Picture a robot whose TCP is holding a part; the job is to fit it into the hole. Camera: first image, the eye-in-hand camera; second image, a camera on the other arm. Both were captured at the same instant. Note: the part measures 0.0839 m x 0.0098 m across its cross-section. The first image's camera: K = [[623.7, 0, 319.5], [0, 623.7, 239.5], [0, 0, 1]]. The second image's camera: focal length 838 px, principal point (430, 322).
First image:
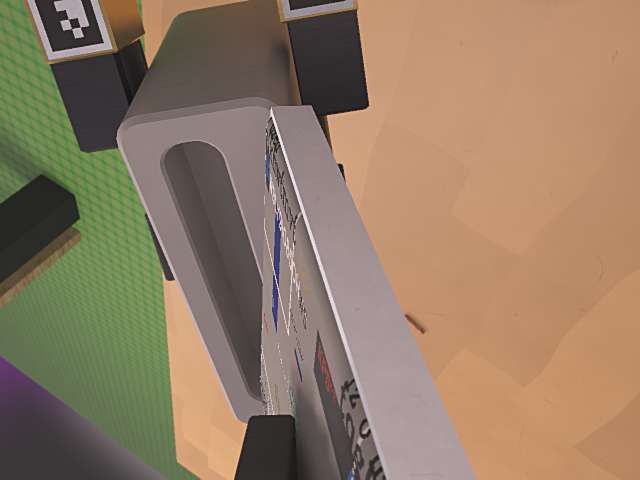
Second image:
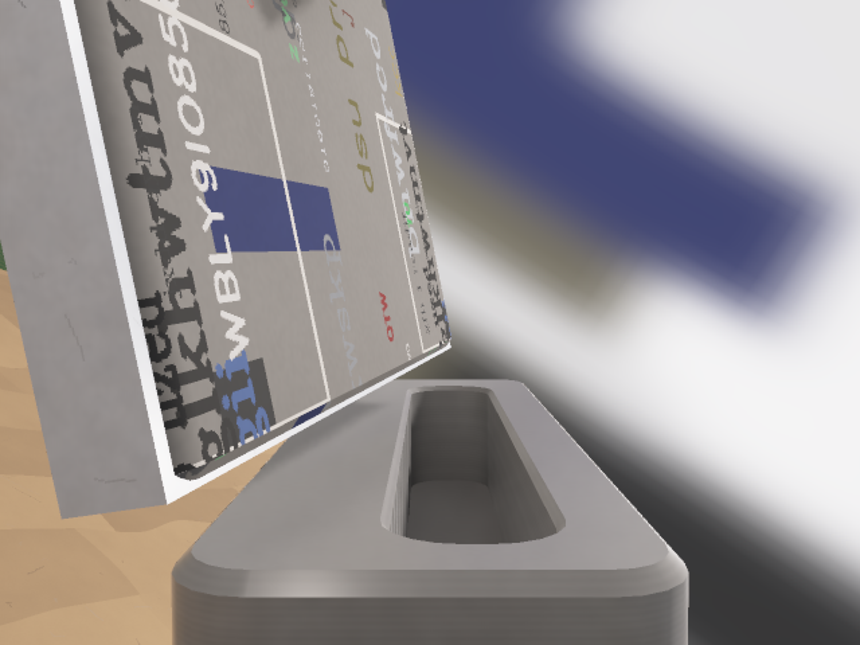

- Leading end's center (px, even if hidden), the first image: (283, 274)
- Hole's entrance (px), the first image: (238, 294)
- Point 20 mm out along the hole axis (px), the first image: (230, 356)
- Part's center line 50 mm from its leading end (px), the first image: (328, 464)
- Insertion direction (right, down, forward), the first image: [-0.01, -0.63, 0.78]
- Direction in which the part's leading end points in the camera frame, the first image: [-0.20, -0.59, 0.78]
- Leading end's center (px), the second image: (339, 396)
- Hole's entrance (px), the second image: (457, 431)
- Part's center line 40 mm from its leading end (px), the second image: (267, 41)
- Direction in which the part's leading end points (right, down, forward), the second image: [0.19, 0.98, 0.04]
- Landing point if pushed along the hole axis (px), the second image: (339, 446)
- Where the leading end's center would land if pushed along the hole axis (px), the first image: (284, 259)

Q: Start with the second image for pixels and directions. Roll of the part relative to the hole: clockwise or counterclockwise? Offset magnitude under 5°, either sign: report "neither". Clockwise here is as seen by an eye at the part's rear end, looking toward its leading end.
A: Clockwise

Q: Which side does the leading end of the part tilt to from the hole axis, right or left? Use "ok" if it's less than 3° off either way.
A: Right

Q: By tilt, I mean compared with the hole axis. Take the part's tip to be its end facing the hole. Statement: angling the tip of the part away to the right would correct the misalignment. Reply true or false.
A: false

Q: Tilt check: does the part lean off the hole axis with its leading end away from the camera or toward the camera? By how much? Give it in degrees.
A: Toward, 1°

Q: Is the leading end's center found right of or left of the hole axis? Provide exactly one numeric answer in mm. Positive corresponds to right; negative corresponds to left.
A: -13.8

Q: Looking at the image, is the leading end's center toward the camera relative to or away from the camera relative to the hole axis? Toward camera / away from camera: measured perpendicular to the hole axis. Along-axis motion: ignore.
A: Toward

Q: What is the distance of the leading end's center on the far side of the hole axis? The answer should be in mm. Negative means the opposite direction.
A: -8.9

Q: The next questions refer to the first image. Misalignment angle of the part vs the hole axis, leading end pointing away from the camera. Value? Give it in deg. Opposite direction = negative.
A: +3

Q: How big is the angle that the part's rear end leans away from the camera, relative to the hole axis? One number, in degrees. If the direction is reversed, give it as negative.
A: -3

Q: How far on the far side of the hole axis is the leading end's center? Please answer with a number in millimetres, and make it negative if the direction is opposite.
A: -13.0

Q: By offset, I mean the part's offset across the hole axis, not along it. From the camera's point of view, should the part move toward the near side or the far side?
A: Toward the far side.
